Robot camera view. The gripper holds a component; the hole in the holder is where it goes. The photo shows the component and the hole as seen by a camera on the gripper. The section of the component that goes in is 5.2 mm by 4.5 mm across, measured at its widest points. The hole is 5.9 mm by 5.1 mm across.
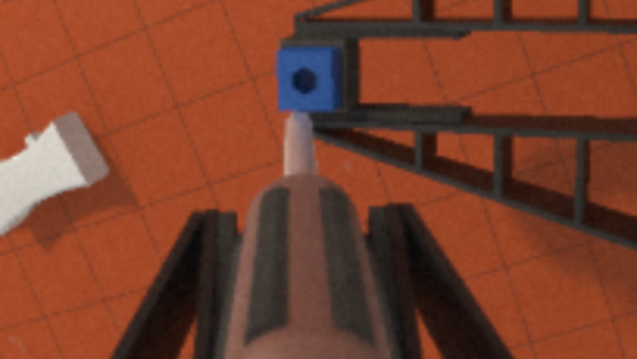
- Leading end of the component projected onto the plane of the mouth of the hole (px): [310, 113]

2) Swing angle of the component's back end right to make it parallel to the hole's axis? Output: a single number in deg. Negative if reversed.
-14

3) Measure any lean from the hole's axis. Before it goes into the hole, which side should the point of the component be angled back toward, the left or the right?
It should be angled back toward the right.
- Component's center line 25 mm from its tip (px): [299, 150]
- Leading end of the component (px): [298, 122]

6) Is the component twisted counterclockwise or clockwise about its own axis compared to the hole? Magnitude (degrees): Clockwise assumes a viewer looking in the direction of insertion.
Hard to tell from this view: probably between 1° clockwise and 29° counterclockwise. I'd look again from closer, or from another side.

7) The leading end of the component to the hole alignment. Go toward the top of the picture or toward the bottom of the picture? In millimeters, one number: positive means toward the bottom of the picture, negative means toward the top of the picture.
-7
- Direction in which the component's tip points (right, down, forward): [0.01, -0.20, 0.98]
